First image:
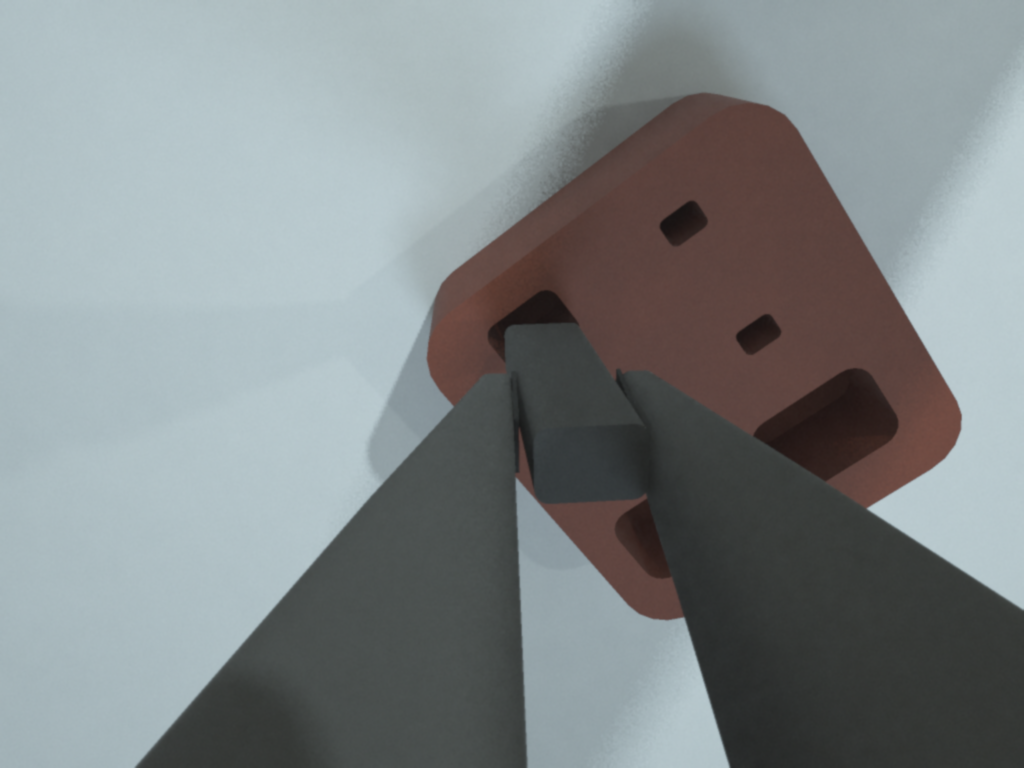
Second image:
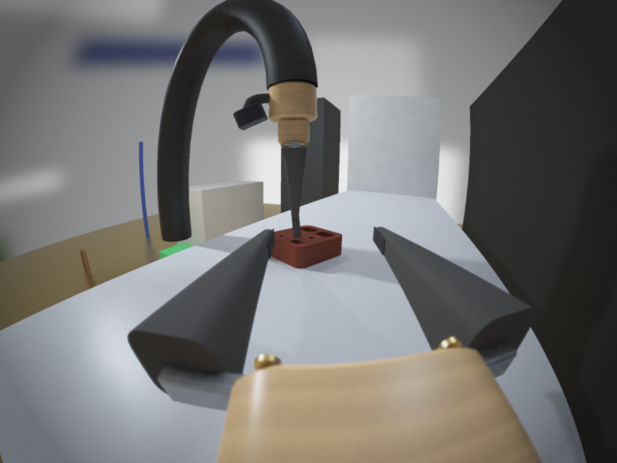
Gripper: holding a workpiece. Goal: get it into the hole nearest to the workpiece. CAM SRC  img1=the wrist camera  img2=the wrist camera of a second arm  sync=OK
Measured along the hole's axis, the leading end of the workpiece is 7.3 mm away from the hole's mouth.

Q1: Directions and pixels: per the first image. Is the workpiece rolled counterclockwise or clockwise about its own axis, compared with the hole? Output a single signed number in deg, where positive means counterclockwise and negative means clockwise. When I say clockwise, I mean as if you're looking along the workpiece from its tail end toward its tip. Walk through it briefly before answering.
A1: Across its tip, its midline runs from (505, 351) to (581, 348)
Matched to the hole, that would run from (513, 373) to (573, 327)
So it's rolled about 36° clockwise
=> -36
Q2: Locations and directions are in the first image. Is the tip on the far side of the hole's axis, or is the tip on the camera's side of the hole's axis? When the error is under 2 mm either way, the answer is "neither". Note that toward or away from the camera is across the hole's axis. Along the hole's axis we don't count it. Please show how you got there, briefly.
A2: The first image: tip at (543, 350), hole at (533, 332)
The second image: tip at (297, 236), hole at (296, 241)
Let g be the gap along the axis, d the offset away from the first image's camera, and s the offset to the right in the first image
s ≈ 1.2 mm
In the first image it looks 3.8 mm out along the axis: 0.34 g + 0.94 d - 0.01 s = 3.8
In the second image it looks 7.5 mm out along the axis: 0.95 g + 0.08 d + 0.3 s = 7.5
Solving: g = 7.4 mm, d = 1.4 mm
=> neither
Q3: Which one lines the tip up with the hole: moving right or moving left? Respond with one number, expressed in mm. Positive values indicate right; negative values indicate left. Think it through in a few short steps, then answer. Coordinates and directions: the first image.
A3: Tip at (543, 350), hole at (533, 332)
Gap along the axis ≈ 7.3 mm
Pushed straight in, it lands at (540, 337)
Its miss has a component of 5.9 px right
Scale that way ≈ 4.8 px/mm
Offset = 5.9 / 4.8 = 1.2 mm
=> -1.2
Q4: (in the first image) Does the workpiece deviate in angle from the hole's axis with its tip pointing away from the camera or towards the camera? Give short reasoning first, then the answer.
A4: Tip at (543, 350)
50 mm back along its center line: (581, 440)
If it were straight, that would be at (569, 472)
The difference has a component of 28.0 px towards the camera
At about 6.16 px/mm, that's 28.0 / 6.16 = 4.5 mm
Its tail end leans asin(4.5 / 50) = 5° that way, so its tip points away from the camera
=> Away
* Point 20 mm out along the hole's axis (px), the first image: (540, 368)
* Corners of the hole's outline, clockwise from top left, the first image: (481, 334), (548, 284), (585, 331), (518, 379)
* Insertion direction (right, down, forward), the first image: [-0.04, -0.39, 0.92]
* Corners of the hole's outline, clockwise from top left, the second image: (289, 241), (295, 239), (303, 242), (296, 244)
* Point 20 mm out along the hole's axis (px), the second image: (296, 228)
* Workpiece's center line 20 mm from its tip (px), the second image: (295, 222)
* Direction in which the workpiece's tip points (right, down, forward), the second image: [0.08, 0.97, 0.25]
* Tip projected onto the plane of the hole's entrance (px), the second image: (297, 241)
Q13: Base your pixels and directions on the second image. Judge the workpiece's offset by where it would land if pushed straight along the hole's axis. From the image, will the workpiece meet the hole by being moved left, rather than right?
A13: Yes
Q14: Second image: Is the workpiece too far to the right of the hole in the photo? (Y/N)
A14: Y
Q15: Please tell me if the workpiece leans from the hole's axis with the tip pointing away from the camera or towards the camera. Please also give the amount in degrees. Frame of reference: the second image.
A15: Towards, 1 degree
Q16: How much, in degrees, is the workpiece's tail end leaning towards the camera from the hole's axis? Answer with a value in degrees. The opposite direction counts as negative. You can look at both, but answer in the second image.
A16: -1
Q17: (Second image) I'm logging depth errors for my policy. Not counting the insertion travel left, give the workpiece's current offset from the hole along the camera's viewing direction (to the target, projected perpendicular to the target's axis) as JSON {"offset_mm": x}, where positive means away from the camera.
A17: {"offset_mm": 1.6}
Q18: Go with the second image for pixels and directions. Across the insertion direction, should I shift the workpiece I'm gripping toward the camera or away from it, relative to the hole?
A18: I should shift it toward the camera.
